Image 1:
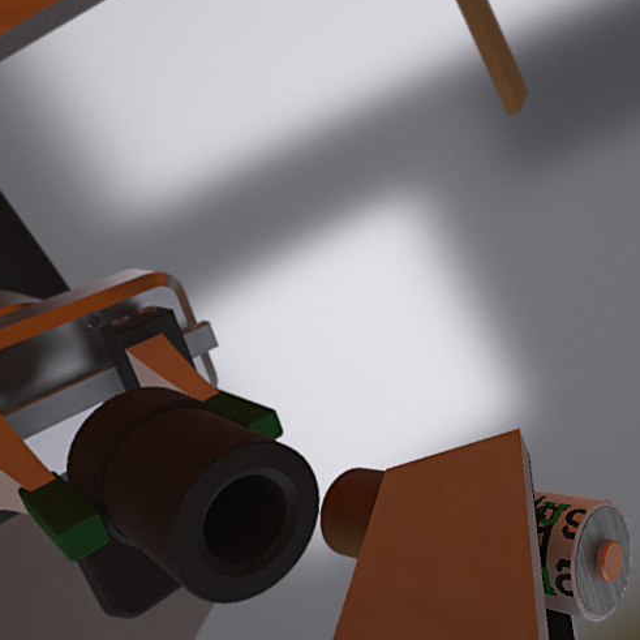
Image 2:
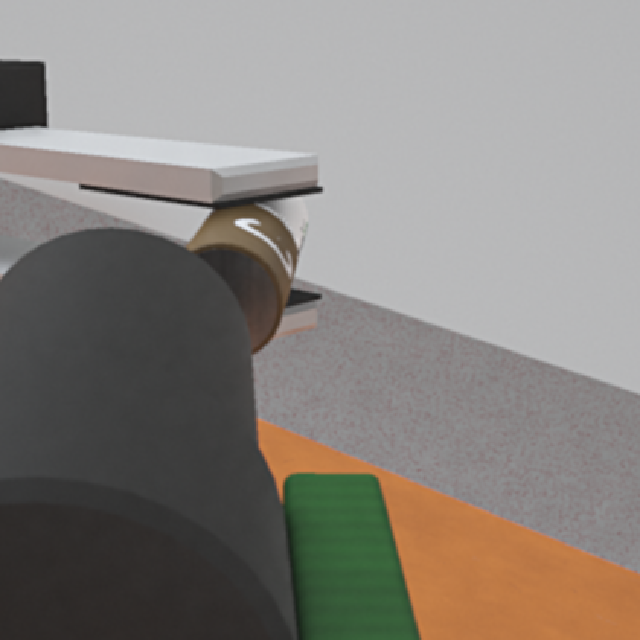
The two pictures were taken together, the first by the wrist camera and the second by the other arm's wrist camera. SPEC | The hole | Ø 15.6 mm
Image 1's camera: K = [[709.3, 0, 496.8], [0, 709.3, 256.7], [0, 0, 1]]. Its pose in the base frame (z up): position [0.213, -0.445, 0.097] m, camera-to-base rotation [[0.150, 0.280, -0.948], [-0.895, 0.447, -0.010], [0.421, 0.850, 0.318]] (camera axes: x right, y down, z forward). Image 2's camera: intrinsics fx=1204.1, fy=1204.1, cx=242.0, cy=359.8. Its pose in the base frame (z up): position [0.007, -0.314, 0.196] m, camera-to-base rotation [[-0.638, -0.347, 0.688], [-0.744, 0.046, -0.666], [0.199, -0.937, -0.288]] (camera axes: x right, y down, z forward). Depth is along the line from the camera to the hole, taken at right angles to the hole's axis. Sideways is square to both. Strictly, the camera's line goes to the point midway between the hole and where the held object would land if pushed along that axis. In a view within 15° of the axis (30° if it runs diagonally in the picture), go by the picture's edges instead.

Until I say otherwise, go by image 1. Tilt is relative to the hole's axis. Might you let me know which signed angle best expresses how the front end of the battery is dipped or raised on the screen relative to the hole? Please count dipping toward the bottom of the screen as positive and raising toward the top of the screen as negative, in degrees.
+9.0°
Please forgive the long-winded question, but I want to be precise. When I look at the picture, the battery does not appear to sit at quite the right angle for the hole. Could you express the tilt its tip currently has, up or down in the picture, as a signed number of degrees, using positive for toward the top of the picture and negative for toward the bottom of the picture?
-9.0°
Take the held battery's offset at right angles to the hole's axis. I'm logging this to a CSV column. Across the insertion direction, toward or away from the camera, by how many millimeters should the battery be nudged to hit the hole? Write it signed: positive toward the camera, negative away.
5.7
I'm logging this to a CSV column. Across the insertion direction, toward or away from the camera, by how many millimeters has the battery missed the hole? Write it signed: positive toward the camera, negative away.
-5.7
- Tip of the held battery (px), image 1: (353,510)
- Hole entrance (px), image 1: (251,521)
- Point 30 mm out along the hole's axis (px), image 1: (345,580)
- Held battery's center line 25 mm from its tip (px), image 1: (460,531)
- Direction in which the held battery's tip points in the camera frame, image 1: [-0.77, 0.10, 0.63]
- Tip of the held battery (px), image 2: (221,304)
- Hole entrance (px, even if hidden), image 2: (114,358)
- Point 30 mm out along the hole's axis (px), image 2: (133,265)
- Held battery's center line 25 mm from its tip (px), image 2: (244,255)
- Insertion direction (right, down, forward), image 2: [0.02, 0.39, -0.92]
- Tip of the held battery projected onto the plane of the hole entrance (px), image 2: (222,360)
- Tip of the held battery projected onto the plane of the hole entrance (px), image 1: (303,485)
